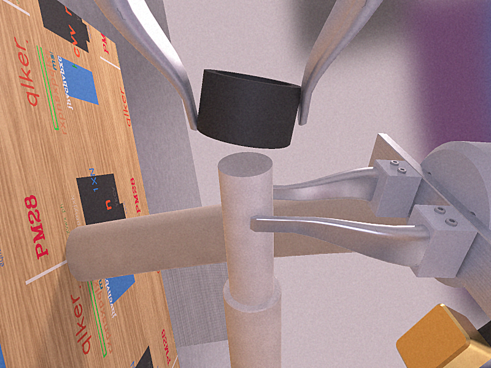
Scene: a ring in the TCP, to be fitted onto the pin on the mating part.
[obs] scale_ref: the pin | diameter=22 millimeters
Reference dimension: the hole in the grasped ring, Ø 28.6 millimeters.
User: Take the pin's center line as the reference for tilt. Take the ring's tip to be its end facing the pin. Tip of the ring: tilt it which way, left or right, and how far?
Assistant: 13° to the right
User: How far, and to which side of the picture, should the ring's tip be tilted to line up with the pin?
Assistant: 13° to the right
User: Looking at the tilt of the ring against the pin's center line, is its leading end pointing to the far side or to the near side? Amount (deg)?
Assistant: 10° to the near side
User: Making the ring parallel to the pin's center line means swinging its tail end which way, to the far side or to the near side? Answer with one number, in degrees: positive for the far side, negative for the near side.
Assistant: -10
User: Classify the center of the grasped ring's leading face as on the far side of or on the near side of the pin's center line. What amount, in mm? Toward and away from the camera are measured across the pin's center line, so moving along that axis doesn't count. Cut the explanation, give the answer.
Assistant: 2 mm to the far side
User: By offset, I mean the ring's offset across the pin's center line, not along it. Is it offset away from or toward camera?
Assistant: Away
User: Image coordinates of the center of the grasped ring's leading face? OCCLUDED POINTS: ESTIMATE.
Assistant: (243, 135)
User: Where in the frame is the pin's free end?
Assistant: (245, 163)
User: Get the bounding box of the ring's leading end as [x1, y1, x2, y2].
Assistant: [196, 123, 290, 149]
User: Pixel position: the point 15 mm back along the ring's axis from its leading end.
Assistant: (250, 96)
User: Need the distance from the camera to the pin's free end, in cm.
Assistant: 14.6 cm
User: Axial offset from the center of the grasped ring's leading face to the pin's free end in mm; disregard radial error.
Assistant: 11 mm
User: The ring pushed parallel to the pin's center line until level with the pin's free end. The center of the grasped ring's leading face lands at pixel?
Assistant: (245, 161)
